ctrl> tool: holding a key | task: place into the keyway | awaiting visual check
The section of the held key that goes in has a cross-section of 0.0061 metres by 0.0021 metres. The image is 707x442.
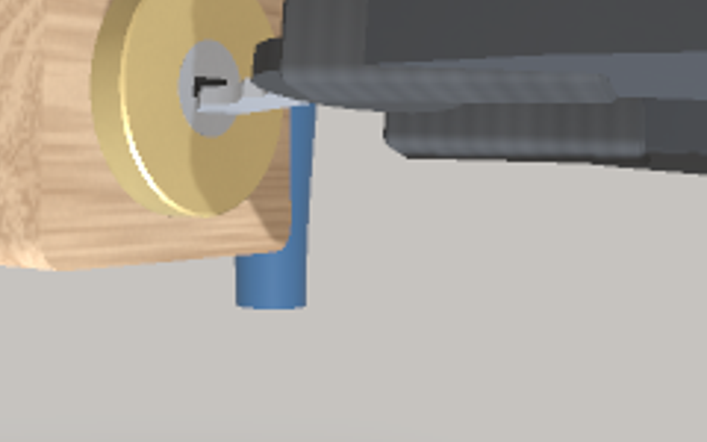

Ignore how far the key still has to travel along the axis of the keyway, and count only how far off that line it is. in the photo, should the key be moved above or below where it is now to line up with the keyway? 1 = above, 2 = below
1
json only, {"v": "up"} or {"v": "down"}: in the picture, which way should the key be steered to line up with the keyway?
{"v": "up"}
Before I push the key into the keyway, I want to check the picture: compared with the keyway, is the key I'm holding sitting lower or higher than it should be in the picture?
lower
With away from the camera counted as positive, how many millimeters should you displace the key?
3.9 mm
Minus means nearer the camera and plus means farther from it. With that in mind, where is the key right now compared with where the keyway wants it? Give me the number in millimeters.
-3.9 mm
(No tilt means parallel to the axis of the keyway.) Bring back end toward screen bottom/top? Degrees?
Toward screen bottom, 4°
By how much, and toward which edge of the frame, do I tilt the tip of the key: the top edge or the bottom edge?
4° toward the top edge
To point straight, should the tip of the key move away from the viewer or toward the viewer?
toward
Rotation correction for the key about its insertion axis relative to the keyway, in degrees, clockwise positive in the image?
-9
